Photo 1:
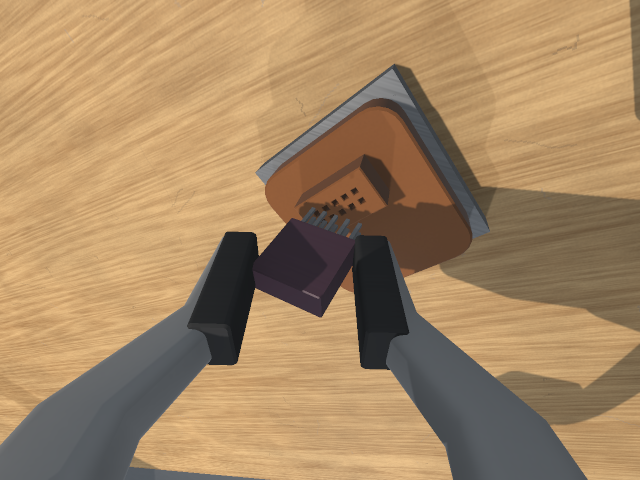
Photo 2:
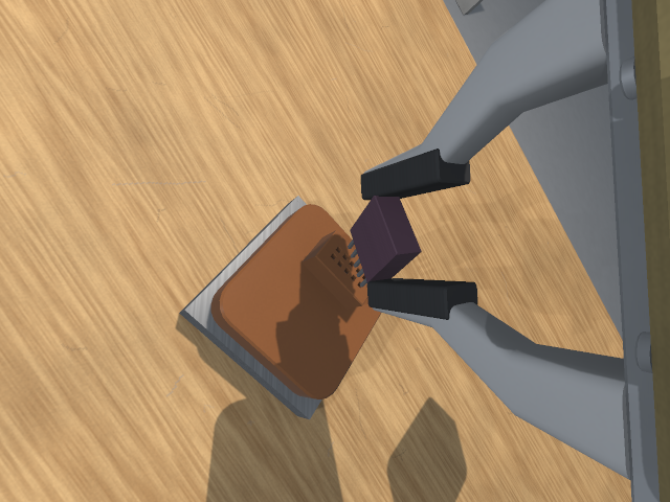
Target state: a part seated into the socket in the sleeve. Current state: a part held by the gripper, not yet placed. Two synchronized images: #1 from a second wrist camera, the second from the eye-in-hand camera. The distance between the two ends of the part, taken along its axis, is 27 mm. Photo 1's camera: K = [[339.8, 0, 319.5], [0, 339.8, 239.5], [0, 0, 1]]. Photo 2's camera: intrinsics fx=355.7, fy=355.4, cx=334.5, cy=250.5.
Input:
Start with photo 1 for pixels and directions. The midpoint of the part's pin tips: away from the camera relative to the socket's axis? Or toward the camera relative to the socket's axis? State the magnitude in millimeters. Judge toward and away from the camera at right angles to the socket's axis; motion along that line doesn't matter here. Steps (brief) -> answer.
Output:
Photo 1: tip at (336, 221), socket at (338, 207)
Photo 2: tip at (359, 265), socket at (349, 267)
Let g be the gap along the axis, d the offset away from photo 1's camera, and s the offset to the right in photo 1
s ≈ 0.7 mm
In photo 1 it looks 3.8 mm out along the axis: 0.52 g + 0.86 d - 0.01 s = 3.8
In photo 2 it looks 3.4 mm out along the axis: 0.61 g - 0.72 d - 0.34 s = 3.4
Solving: g = 6.5 mm, d = 0.5 mm
Final answer: 0.5 mm away
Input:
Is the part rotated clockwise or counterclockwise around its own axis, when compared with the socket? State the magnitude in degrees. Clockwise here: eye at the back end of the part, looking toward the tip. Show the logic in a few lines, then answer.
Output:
Across its tip, its midline runs from (312, 213) to (361, 229)
Matched to the socket, that would run from (318, 227) to (356, 213)
So it's rolled about 41° clockwise
Final answer: 41° clockwise
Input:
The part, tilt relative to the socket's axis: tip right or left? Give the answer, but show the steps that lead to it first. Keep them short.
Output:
Tip at (336, 221)
20 mm back along its center line: (300, 272)
If it were straight, that would be at (319, 266)
The difference has a component of 16.8 px left
At about 4.24 px/mm, that's 16.8 / 4.24 = 4.0 mm
Its back end leans asin(4.0 / 20) = 12° that way, so its tip points right
Final answer: right
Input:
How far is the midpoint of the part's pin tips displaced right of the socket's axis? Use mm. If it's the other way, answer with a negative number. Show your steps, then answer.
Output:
Tip at (336, 221), socket at (338, 207)
Gap along the axis ≈ 6.5 mm
Pushed straight in, it lands at (340, 209)
Its miss has a component of 2.5 px right
Scale that way ≈ 3.43 px/mm
Offset = 2.5 / 3.43 = 0.7 mm
Final answer: 0.7
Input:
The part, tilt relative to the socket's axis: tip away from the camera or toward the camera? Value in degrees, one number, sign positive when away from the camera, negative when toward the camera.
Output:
-14
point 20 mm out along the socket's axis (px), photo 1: (323, 247)
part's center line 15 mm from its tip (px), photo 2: (379, 243)
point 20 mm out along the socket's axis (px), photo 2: (388, 254)
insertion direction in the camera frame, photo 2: [-0.54, 0.24, 0.80]
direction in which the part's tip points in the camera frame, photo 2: [-0.32, 0.46, 0.83]
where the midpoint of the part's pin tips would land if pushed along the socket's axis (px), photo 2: (348, 269)
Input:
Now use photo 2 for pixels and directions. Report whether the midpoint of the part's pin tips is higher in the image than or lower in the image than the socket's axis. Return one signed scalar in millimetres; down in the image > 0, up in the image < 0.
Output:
0.5
